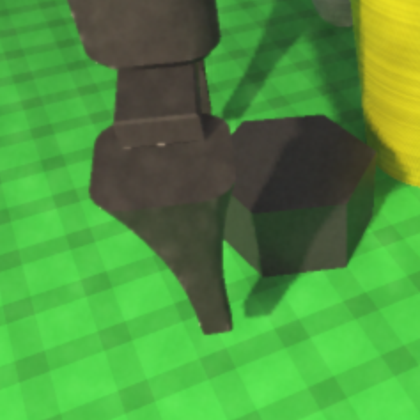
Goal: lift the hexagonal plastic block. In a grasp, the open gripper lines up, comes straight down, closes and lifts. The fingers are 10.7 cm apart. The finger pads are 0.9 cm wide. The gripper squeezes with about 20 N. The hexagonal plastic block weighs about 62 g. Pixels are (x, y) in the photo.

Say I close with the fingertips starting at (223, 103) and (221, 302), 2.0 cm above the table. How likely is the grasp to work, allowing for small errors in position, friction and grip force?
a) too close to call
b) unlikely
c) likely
b
